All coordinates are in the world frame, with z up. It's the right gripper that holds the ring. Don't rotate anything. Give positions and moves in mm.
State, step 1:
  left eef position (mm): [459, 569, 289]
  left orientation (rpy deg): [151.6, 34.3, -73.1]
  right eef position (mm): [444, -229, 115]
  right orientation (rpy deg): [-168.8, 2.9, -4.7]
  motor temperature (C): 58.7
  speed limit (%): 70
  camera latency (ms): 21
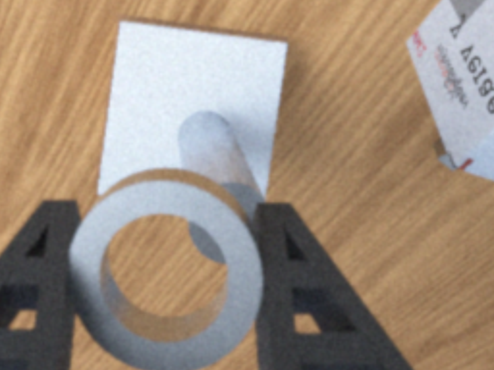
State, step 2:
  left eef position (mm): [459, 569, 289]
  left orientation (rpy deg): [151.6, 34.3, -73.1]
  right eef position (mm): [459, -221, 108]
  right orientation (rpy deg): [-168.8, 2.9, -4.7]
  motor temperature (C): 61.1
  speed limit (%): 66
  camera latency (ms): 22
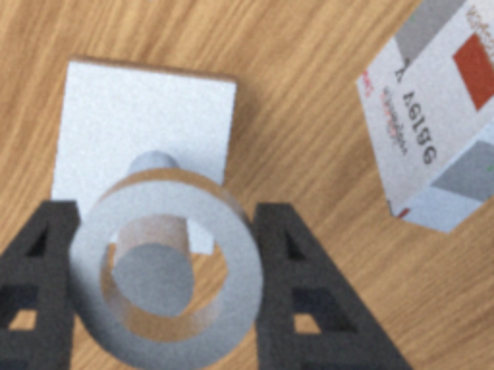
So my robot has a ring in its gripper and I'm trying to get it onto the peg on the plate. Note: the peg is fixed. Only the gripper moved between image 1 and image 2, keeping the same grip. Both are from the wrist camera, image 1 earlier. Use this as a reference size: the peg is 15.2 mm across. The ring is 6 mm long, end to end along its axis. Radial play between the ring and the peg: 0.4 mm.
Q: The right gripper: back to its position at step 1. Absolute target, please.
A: [444, -229, 115]
